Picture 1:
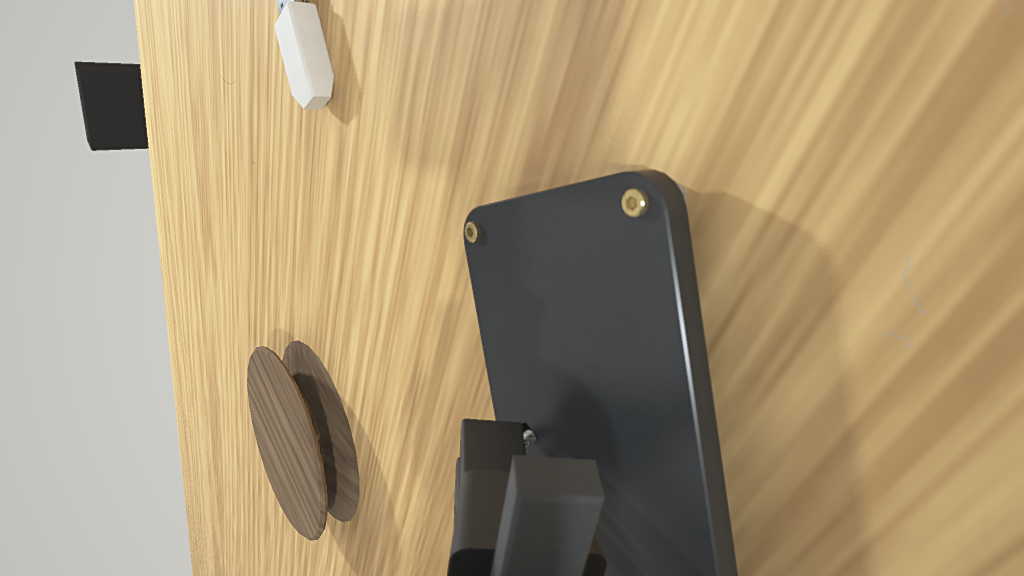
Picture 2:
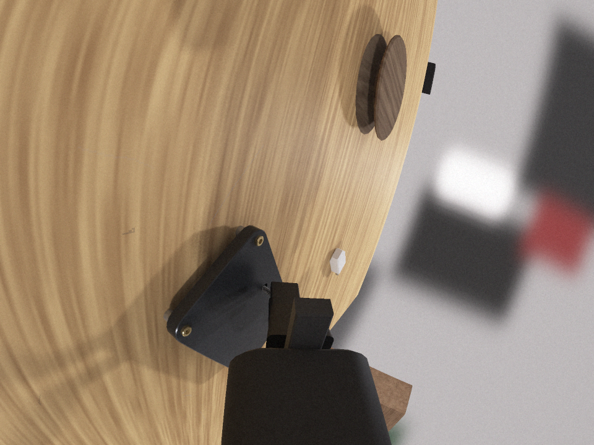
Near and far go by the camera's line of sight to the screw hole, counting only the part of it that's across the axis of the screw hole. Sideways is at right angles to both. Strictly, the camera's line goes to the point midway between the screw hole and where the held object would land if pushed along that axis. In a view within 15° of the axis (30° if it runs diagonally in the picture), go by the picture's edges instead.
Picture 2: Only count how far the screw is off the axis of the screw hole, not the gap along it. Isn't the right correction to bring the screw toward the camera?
No
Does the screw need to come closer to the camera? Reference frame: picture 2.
No.
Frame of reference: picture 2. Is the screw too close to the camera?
Yes.
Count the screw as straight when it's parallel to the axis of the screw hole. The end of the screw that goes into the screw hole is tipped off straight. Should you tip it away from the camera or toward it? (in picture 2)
toward
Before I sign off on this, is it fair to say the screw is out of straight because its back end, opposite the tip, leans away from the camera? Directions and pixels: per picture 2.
No
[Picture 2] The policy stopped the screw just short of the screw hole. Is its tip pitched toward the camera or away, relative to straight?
Its tip is pitched away from the camera.
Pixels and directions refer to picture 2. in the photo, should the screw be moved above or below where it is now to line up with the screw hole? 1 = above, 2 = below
1
